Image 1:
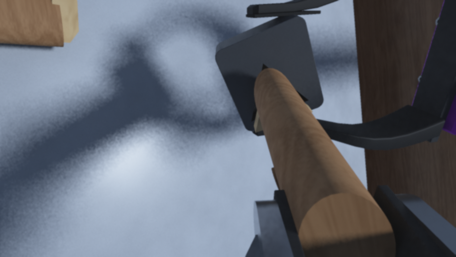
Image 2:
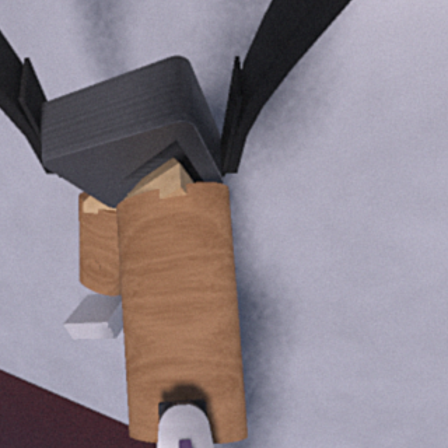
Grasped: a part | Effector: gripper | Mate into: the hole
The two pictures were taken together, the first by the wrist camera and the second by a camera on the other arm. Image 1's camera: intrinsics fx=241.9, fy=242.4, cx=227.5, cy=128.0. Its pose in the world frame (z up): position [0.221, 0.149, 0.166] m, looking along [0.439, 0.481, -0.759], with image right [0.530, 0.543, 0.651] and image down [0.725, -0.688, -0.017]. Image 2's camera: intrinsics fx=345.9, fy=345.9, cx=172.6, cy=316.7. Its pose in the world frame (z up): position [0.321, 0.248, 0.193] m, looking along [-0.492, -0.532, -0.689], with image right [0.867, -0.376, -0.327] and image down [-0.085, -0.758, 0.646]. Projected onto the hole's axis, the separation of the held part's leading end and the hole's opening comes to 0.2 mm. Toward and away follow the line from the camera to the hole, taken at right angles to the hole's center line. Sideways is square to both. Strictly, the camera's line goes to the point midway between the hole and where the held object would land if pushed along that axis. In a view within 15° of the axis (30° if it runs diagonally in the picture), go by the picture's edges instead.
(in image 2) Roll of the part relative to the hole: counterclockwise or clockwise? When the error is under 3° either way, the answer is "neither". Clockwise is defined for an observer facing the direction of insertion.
neither
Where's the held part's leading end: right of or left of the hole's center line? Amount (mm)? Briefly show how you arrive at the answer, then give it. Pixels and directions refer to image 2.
Leading end at x=168, y=172, hole at x=166, y=171
Gap along the axis ≈ 0.2 mm
Pushed straight in, it lands at x=168, y=172
Its miss has a component of 2.1 px right
Scale that way ≈ 3.33 px/mm
Offset = 2.1 / 3.33 = 0.6 mm
Final answer: right, 0.6 mm
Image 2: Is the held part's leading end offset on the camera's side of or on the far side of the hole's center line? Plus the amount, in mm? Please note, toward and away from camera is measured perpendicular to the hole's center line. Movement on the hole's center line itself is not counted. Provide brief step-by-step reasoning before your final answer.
Image 2: leading end at x=168, y=172, hole at x=166, y=171
Image 1: leading end at x=273, y=97, hole at x=274, y=96
Let g be the gap along the axis, d the offset away from image 2's camera, and s the offset to the right in image 2
s ≈ 0.6 mm
In image 2 it looks 0.3 mm out along the axis: 0.9 g + 0.44 d = 0.3
In image 1 it looks -0.5 mm across the axis (right is positive): -0.9 d - 0.43 s = -0.5
Solving: g = 0.2 mm, d = 0.3 mm
Final answer: far side, 0.3 mm
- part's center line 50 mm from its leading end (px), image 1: x=305, y=165
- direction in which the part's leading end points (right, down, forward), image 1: [-0.02, -0.50, 0.86]
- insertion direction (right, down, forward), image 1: [-0.02, -0.51, 0.86]
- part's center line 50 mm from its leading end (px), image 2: x=179, y=338
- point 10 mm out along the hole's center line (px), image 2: x=168, y=204
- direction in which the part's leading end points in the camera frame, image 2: [-0.07, -1.00, 0.06]
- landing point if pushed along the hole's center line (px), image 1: x=273, y=97
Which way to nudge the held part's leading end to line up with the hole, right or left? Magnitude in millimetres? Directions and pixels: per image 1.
right, 0.5 mm
